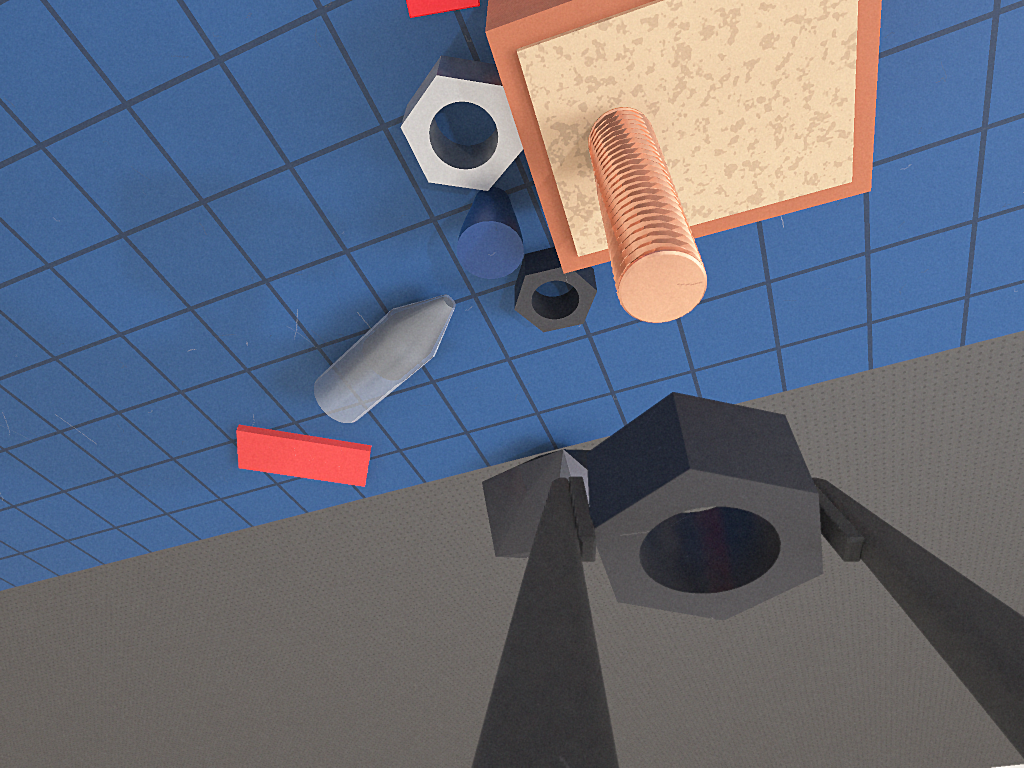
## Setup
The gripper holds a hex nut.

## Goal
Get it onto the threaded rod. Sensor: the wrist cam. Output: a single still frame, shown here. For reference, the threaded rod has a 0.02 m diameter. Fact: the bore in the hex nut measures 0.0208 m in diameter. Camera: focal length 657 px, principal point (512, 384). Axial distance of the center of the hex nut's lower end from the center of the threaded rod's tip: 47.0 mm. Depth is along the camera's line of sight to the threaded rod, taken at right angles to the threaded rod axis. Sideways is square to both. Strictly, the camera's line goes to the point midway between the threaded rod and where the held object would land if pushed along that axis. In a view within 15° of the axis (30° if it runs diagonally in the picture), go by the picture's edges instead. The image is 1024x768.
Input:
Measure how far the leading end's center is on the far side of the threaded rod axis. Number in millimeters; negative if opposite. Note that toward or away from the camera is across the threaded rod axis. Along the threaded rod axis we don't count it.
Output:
3.2

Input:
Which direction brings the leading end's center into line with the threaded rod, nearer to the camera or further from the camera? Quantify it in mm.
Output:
Nearer, 3.2 mm

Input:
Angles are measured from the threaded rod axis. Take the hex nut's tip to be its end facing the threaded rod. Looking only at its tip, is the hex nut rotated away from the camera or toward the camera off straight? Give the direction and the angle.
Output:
Away from the camera, 6°

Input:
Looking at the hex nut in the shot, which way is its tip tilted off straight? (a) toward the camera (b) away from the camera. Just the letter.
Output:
b

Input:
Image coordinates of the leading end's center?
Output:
(690, 471)

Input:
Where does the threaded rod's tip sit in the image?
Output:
(662, 289)

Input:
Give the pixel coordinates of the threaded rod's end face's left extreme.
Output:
(622, 301)

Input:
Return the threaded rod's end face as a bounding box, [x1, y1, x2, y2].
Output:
[621, 254, 705, 322]

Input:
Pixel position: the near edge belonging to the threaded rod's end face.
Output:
(654, 256)

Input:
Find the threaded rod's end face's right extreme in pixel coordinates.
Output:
(704, 278)

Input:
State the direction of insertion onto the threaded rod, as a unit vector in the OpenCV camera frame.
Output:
[0.00, -0.69, 0.72]

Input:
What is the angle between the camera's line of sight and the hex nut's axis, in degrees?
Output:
47°

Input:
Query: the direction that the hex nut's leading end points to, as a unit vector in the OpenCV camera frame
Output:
[0.05, -0.61, 0.79]

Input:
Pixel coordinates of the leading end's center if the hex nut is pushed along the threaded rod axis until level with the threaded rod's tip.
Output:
(649, 305)

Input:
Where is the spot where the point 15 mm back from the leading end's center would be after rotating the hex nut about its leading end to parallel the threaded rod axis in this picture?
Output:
(709, 548)

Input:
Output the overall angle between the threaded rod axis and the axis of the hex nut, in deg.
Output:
7°
